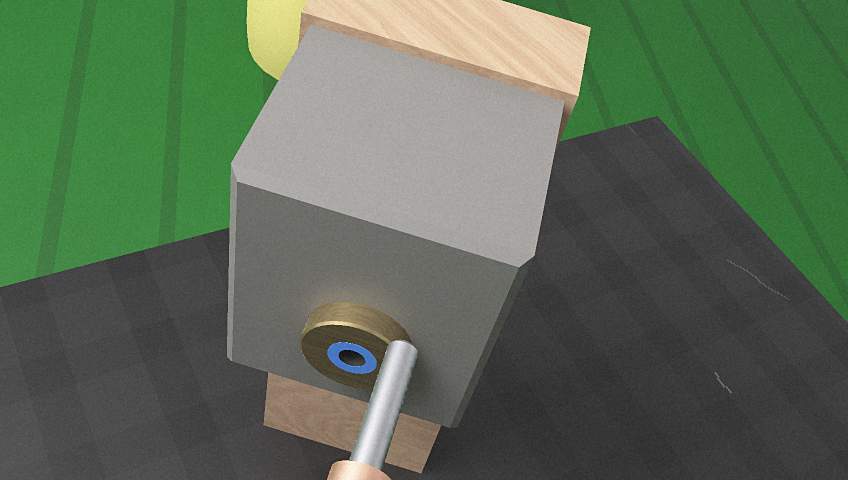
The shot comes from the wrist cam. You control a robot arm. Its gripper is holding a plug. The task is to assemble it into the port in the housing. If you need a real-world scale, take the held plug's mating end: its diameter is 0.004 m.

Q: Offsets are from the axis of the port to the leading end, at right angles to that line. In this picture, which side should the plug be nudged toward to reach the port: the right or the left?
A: It should be nudged toward the left.

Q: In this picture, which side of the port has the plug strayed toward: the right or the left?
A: It has strayed toward the right.

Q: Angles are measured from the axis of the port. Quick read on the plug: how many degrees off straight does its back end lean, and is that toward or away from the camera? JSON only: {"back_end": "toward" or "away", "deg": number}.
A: {"back_end": "away", "deg": 4}

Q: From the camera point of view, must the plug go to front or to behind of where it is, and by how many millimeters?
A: To behind, 30 mm
